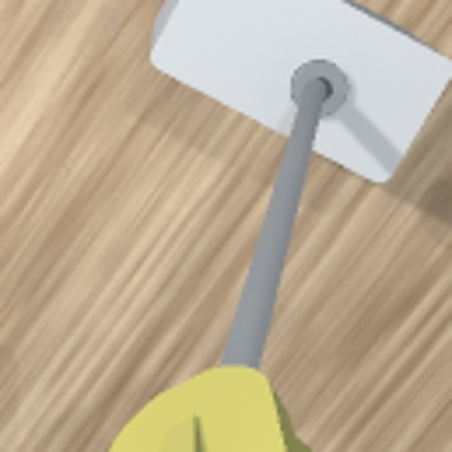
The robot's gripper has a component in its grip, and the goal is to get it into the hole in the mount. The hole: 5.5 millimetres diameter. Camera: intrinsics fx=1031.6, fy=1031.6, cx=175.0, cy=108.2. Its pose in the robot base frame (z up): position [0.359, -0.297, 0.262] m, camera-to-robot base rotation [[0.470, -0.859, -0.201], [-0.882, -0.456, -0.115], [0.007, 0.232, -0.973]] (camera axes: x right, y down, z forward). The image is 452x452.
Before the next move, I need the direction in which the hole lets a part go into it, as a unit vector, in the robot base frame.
[0.00, 0.00, -1.00]
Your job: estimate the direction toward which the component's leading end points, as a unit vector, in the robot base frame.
[0.22, -0.14, -0.97]
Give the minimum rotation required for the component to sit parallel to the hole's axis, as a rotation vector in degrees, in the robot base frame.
[8, 12, 0]
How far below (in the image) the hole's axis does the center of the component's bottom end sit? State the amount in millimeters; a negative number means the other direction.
-0.8
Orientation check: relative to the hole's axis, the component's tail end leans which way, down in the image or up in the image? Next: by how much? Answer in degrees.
7 degrees down
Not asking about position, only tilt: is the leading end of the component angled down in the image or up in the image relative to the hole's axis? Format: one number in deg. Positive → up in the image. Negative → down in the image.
7
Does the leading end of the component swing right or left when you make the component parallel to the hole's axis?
left
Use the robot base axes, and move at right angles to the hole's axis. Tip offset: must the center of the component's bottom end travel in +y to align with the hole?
no
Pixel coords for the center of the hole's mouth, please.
(320, 89)
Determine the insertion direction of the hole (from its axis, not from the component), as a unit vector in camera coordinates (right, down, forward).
[-0.01, -0.23, 0.97]
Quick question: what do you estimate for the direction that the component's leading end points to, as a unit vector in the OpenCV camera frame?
[0.21, -0.35, 0.91]
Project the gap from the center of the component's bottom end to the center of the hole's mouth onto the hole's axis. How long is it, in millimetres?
Unclear from nearly end-on: about 0 to 22 mm. A look from the side would settle it.
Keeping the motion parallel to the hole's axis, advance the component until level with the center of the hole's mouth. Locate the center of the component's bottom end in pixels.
(313, 86)
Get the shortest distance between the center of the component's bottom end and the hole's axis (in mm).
1.5
